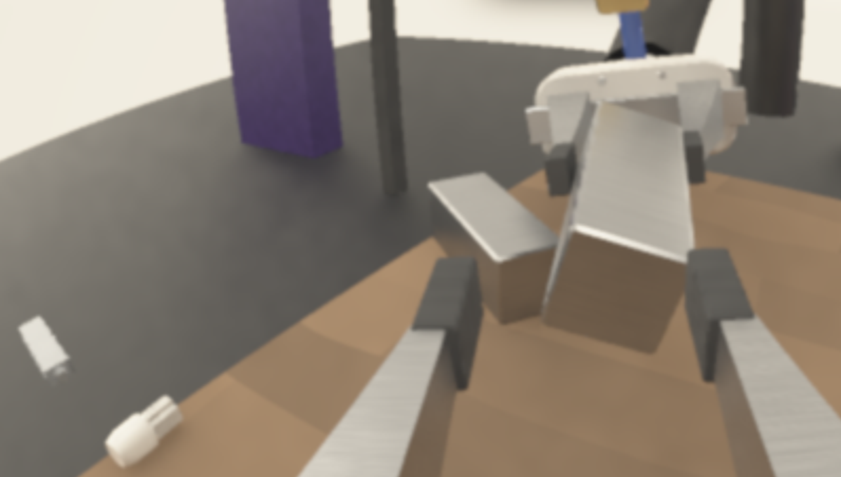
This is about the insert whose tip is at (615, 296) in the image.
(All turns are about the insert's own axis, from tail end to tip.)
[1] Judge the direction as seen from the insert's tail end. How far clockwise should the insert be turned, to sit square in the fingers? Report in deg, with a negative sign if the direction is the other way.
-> 25
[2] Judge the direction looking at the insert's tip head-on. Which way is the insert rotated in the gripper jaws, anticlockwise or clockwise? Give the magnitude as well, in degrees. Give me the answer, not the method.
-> clockwise, 25 degrees
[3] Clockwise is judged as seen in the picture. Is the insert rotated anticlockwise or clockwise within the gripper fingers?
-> clockwise
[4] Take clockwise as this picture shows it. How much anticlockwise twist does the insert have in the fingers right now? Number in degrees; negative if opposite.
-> -25
